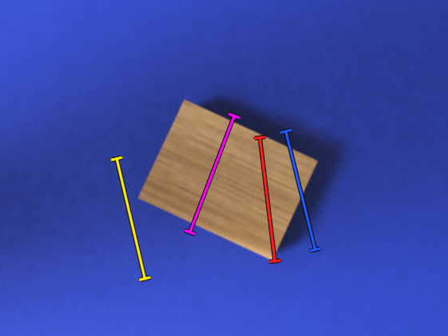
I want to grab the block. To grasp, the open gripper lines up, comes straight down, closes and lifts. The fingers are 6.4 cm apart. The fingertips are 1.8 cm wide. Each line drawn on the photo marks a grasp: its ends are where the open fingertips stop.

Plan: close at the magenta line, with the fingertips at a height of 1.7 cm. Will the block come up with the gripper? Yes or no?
Yes
